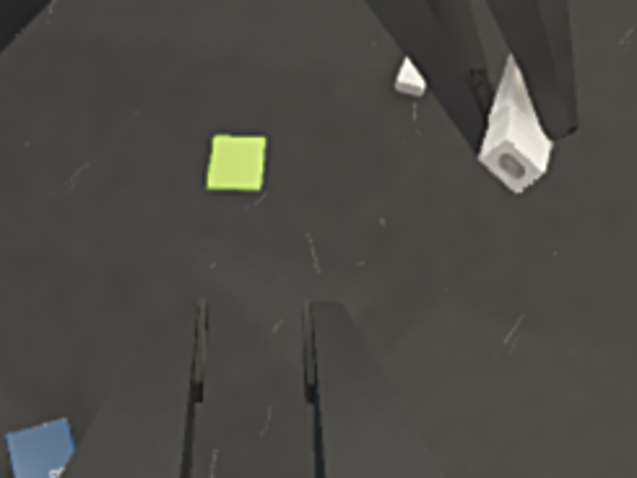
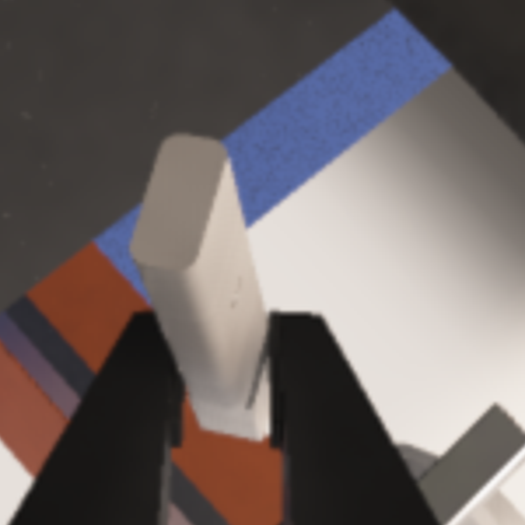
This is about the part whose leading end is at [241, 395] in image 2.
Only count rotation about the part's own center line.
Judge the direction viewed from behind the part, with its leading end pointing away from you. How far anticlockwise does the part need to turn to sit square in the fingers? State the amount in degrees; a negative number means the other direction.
14
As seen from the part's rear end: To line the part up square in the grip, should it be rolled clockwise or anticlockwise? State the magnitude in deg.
14 degrees anticlockwise
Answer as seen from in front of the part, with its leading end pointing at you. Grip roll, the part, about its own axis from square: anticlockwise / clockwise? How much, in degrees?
14 degrees anticlockwise
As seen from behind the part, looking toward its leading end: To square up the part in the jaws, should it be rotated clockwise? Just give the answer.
no
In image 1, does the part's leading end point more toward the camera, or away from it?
toward
